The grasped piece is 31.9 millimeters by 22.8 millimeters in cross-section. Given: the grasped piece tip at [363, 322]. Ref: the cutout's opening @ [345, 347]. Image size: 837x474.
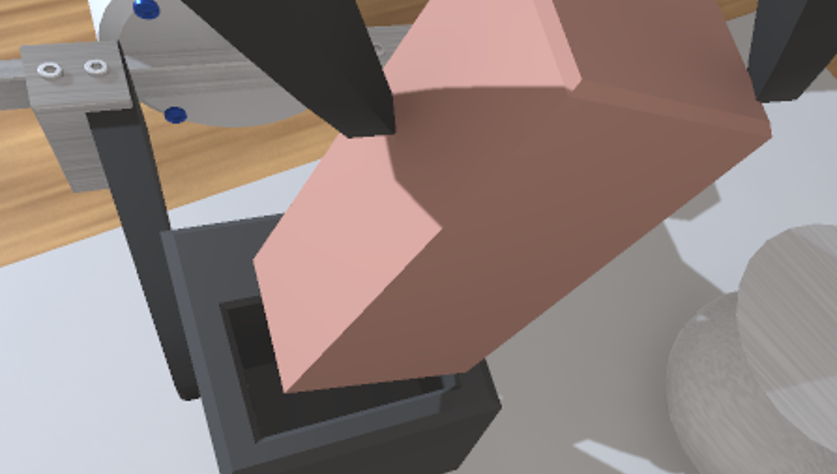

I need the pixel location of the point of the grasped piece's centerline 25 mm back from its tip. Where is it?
[431, 253]
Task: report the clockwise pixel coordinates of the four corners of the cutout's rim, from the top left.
[226, 307], [418, 269], [456, 384], [260, 437]
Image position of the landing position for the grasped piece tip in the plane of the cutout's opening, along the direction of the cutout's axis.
[361, 338]
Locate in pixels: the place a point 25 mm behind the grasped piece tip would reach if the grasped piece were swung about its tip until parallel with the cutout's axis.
[371, 259]
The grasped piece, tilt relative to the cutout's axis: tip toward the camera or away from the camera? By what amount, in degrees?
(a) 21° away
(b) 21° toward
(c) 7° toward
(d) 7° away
c
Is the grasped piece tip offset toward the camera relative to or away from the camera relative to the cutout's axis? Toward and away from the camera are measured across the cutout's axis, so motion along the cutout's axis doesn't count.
Away
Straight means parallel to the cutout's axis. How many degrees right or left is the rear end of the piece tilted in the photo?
20° right.
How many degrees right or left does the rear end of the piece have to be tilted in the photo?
20° left.
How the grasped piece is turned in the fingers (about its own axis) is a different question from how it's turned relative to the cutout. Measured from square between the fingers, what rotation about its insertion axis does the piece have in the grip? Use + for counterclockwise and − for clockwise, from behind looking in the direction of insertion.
17°
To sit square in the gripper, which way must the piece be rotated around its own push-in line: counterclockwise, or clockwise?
It must be rotated clockwise, by 17 degrees.
